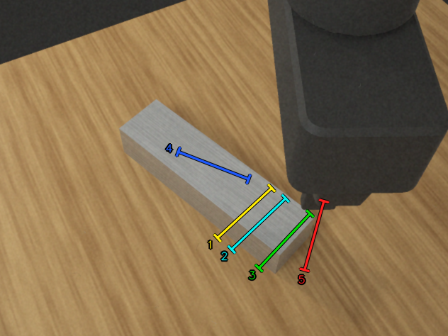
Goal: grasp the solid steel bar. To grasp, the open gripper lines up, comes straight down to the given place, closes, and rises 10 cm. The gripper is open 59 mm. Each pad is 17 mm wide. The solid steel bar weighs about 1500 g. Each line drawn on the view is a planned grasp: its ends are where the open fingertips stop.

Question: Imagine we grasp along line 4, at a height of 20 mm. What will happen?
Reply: A finger hits the solid steel bar on the way in.
